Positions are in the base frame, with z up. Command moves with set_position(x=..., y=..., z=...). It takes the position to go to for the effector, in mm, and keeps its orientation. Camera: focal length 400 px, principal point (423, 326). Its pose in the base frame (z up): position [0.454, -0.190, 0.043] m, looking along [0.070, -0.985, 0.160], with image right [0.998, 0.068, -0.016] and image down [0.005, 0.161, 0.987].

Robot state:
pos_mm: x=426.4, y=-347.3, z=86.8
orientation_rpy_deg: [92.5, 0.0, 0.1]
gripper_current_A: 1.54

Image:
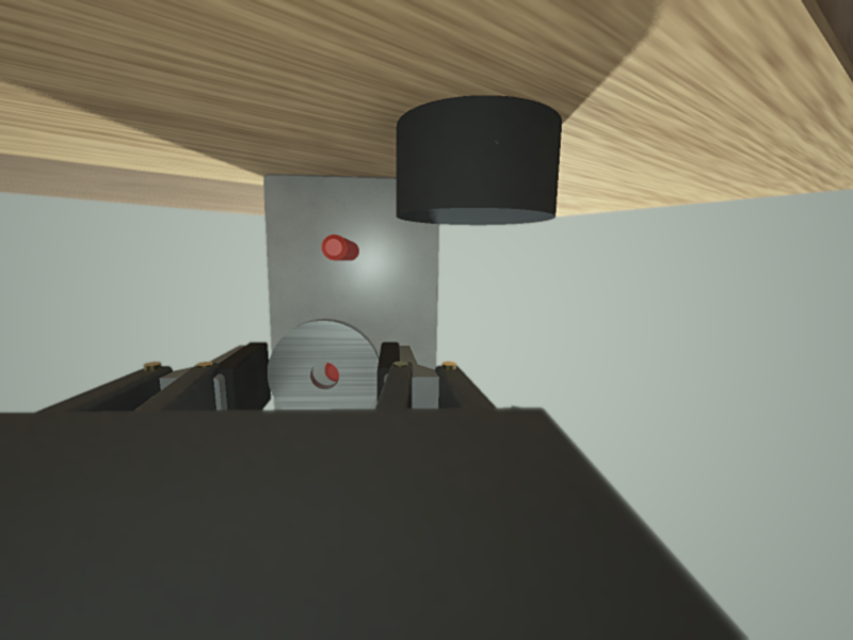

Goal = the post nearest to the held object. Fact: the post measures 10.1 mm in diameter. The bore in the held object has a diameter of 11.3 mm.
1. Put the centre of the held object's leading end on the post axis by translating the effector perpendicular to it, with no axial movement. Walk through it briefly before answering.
Now at x=426.4, y=-347.3, z=86.8
Move by x=3.5, y=0.0, z=0.2
x: 426.4 + 3.5 = 429.9
y: -347.3 + 0.0 = -347.3
z: 86.8 + 0.2 = 87.0
Answer: set_position(x=429.9, y=-347.3, z=87.0)
